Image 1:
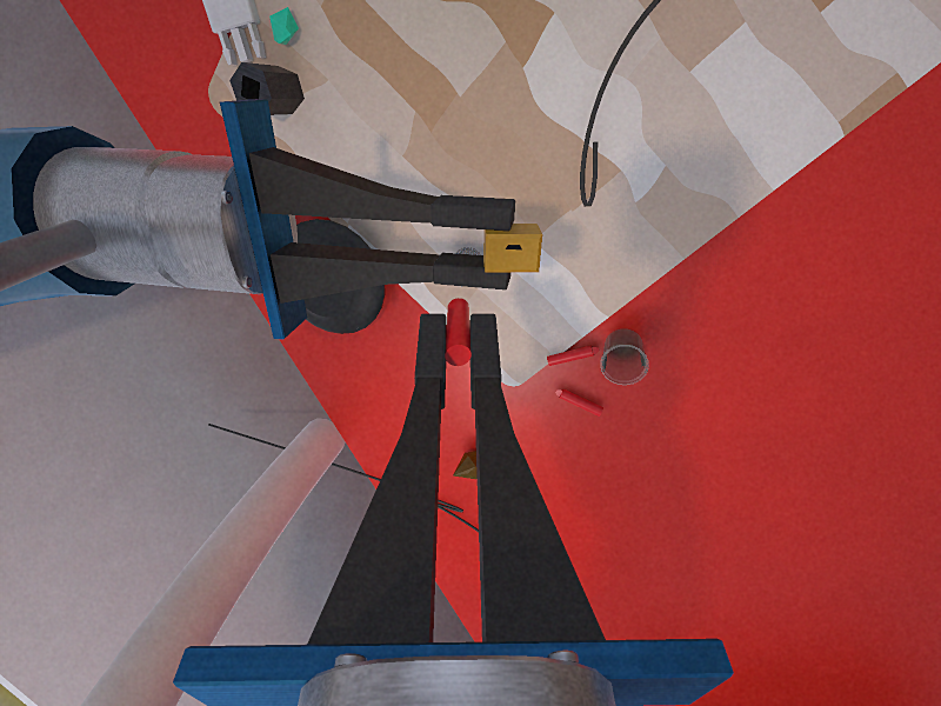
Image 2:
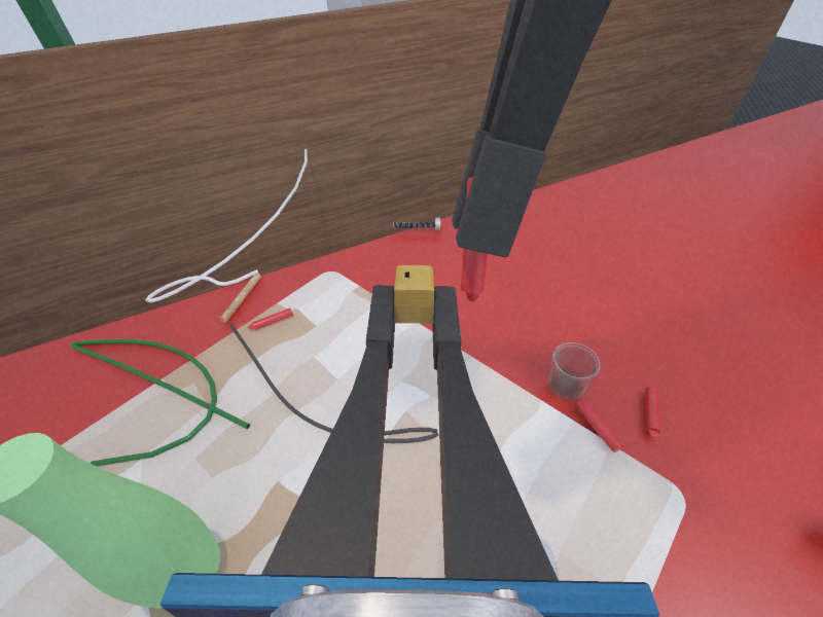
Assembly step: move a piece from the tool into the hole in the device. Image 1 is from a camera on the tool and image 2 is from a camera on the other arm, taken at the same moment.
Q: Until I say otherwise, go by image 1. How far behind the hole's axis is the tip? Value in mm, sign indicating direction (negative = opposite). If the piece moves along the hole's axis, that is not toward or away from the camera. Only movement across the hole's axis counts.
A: +19.1
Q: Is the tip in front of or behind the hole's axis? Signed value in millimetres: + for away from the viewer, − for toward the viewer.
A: +19.1
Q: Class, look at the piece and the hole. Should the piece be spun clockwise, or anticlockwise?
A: clockwise
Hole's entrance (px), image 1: (513, 247)
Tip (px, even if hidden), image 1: (458, 302)
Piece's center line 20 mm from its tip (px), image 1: (458, 325)
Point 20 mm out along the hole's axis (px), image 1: (519, 266)
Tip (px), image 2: (470, 300)
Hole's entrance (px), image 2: (407, 274)
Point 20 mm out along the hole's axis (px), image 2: (407, 225)
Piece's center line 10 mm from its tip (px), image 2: (472, 274)
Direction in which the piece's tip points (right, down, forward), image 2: [-0.01, 0.87, 0.49]
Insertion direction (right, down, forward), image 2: [-0.01, 0.87, 0.49]
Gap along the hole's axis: 0.1 mm
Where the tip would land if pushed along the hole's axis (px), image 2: (470, 300)
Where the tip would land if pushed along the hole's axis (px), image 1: (458, 302)
